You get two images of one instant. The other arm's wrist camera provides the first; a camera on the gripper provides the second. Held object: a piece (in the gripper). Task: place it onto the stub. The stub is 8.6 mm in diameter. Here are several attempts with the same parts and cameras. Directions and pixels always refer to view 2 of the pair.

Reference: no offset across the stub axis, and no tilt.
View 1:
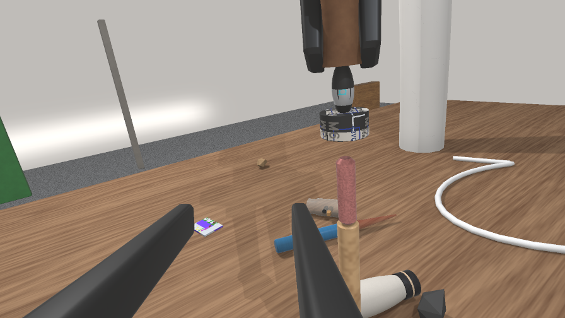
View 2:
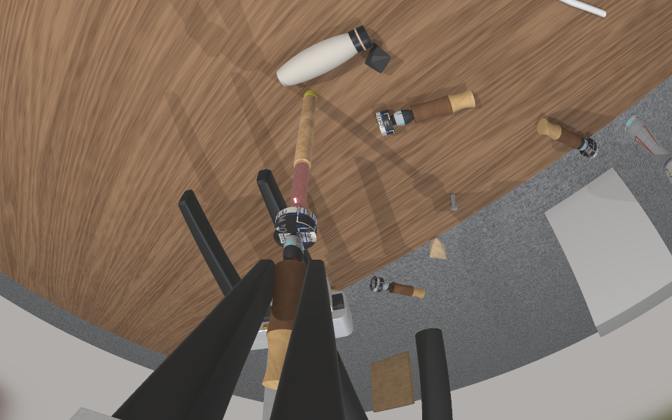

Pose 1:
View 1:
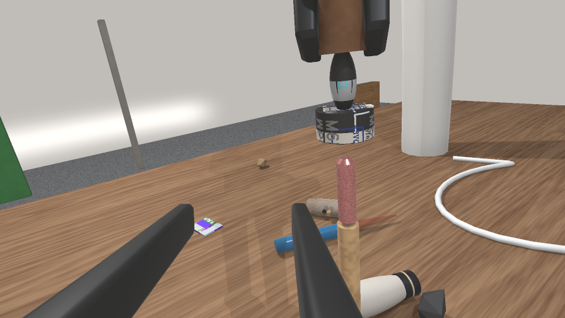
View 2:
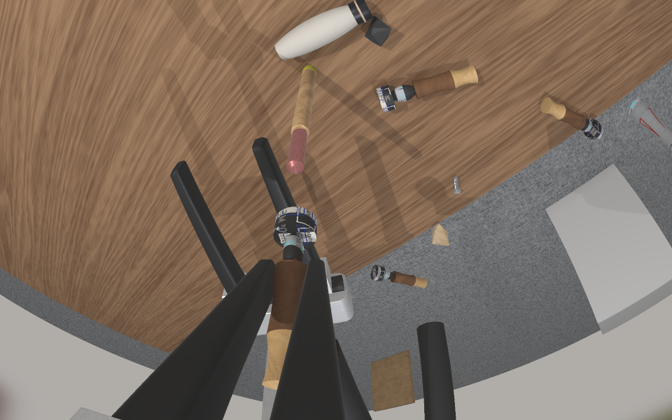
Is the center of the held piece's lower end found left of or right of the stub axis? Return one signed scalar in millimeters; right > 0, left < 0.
3.7
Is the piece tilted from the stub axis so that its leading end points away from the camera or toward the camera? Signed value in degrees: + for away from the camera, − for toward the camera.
0.0
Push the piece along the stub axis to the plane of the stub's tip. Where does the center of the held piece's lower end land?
(298, 199)
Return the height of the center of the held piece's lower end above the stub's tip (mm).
15.3 mm
